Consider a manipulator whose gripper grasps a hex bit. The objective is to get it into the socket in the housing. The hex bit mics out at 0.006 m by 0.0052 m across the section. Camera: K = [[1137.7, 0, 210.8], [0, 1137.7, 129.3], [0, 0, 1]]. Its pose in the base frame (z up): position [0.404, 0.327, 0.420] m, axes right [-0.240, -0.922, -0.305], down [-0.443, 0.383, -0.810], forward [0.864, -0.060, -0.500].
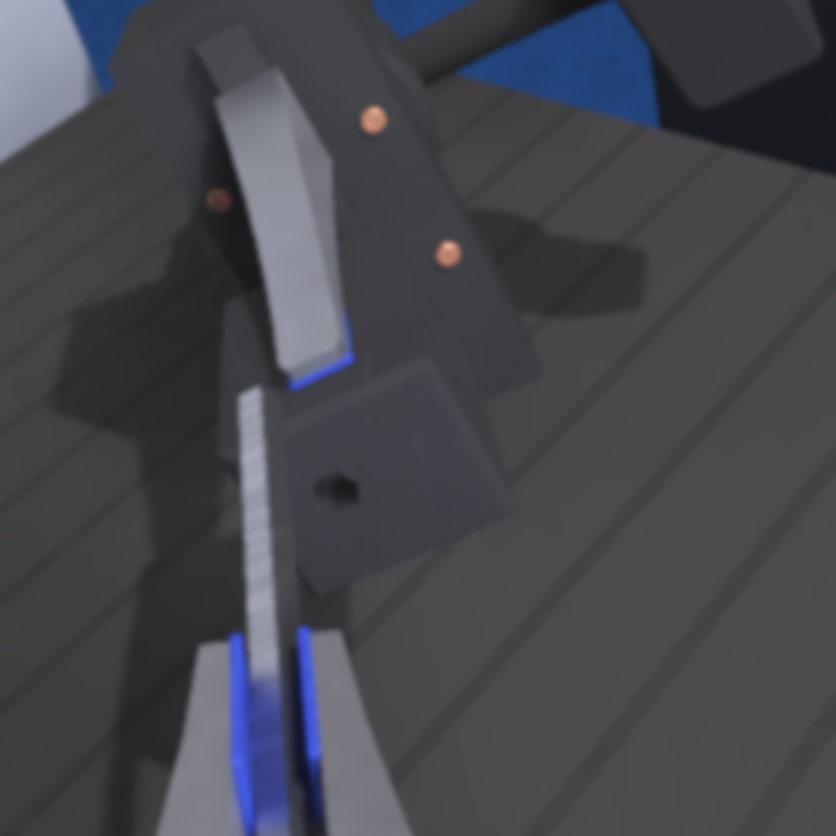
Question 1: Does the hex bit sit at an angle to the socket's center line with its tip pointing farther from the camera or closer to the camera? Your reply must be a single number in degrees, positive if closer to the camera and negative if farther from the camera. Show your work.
Tip at [259, 402]
50 mm back along its center line: [284, 789]
If it were straight, that would be at [260, 730]
The difference has a component of 65.5 px farther from the camera
At about 8.8 px/mm, that's 65.5 / 8.8 = 7.4 mm
Its rear end leans asin(7.4 / 50) = 9° that way, so its tip points closer to the camera
Final answer: 9
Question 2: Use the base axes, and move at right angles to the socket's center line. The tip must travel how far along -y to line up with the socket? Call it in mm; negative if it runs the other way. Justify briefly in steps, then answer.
Move right ≈ 9.3 mm, along [-0.27, -0.94, -0.23]
Move farther from the camera ≈ 20.0 mm, along [-0.15, 0.27, -0.95]
y: 9.3 × -0.94 + 20.0 × 0.27 = -3.3 mm
Final answer: 3.3
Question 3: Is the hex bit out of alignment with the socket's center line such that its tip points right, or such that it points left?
Left
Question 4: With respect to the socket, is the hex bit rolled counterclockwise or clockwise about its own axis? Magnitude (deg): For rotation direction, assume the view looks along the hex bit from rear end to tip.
1° counterclockwise
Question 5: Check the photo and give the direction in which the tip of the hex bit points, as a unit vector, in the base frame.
[0.97, -0.23, -0.06]
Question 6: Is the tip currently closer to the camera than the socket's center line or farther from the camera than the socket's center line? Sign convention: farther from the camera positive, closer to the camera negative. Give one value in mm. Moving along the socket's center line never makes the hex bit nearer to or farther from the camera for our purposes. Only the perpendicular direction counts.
-20.0
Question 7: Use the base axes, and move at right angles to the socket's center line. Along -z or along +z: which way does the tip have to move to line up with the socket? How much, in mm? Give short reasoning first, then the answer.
Move right ≈ 9.3 mm, along [-0.27, -0.94, -0.23]
Move farther from the camera ≈ 20.0 mm, along [-0.15, 0.27, -0.95]
z: 9.3 × -0.23 + 20.0 × -0.95 = -21.1 mm
Final answer: 21.1 mm -z
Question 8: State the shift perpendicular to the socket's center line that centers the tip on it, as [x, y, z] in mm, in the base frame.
[-5.5, -3.3, -21.1]
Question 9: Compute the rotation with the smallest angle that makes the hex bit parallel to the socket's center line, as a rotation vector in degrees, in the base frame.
[2, 9, 0]
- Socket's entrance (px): [335, 494]
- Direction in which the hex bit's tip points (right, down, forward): [-0.01, -0.47, 0.88]
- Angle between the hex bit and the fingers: 8°
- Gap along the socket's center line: 7.6 mm
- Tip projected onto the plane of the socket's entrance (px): [259, 371]
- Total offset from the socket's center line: 22.0 mm
